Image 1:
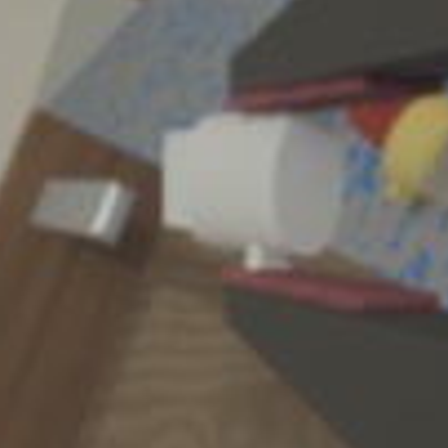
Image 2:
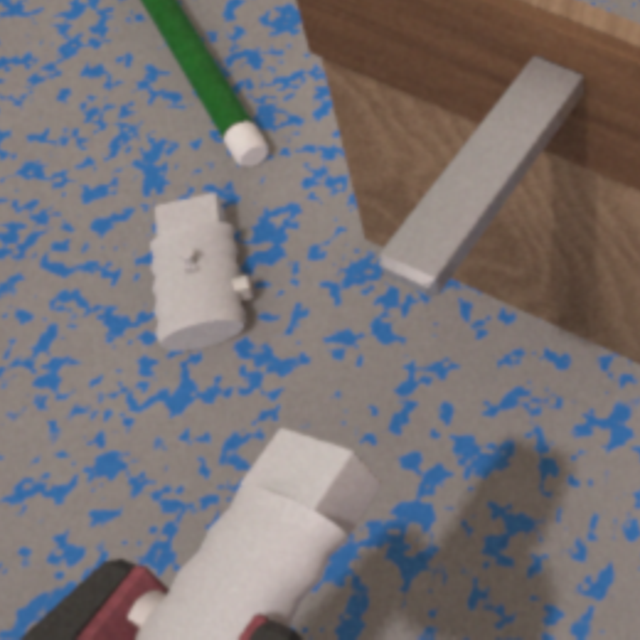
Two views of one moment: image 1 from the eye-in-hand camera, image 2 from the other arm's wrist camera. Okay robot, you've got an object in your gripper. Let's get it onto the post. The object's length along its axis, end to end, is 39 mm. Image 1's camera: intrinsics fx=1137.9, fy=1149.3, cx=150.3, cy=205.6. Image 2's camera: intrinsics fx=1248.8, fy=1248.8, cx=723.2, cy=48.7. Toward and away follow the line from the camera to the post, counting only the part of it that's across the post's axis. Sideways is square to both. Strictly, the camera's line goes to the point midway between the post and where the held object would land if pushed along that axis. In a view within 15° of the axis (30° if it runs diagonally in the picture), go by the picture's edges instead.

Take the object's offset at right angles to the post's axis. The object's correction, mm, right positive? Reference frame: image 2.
-6.9 mm
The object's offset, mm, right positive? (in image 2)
6.9 mm
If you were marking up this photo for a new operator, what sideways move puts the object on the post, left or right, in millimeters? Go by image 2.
Left, 6.9 mm
